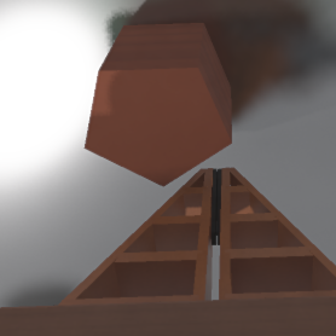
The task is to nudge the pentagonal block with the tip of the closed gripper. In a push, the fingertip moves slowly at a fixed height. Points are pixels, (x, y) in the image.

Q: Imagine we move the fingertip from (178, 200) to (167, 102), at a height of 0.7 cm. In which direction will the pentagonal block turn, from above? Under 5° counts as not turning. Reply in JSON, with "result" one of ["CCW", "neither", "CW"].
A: {"result": "neither"}
